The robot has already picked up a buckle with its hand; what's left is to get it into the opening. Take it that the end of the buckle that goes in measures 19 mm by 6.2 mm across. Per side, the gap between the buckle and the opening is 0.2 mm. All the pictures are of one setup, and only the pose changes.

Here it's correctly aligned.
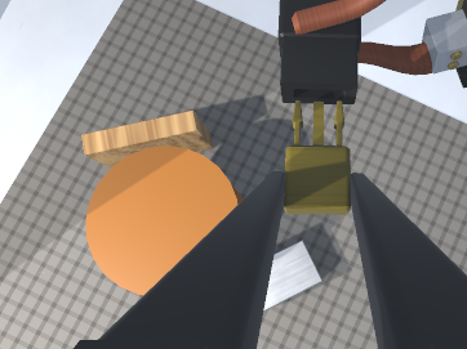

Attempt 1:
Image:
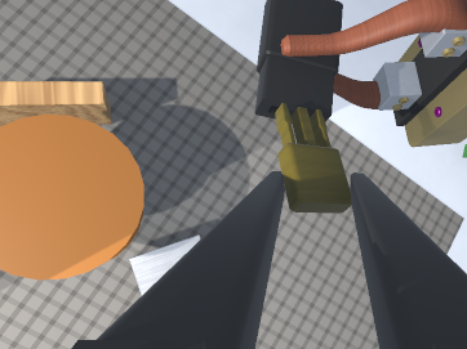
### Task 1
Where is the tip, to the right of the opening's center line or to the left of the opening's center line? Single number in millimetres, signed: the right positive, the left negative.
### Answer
+2.0
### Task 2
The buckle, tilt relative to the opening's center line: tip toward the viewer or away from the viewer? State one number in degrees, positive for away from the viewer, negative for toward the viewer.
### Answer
+10
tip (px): (298, 111)
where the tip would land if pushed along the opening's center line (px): (299, 104)
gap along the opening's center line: 3.0 mm

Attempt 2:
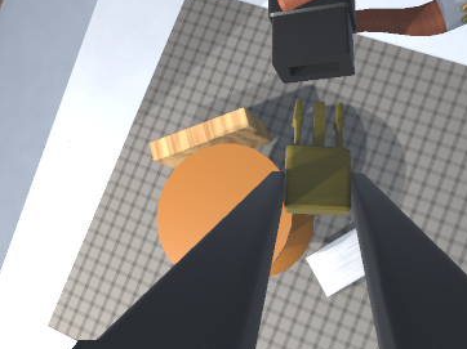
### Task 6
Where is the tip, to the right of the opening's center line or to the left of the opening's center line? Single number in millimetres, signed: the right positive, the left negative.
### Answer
+1.3
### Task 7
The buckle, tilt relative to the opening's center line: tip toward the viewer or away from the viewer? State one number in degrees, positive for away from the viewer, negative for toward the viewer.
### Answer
+1
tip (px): (318, 104)
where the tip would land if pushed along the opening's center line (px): (318, 76)
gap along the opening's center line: 11.9 mm

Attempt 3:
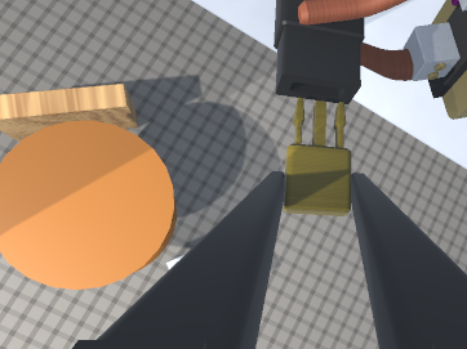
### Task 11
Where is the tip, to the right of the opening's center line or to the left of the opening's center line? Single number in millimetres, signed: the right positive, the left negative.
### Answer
+1.0
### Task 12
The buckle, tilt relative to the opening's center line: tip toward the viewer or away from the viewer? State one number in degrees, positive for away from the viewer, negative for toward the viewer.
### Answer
-1
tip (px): (320, 103)
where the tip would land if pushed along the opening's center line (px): (320, 98)
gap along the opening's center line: 2.3 mm
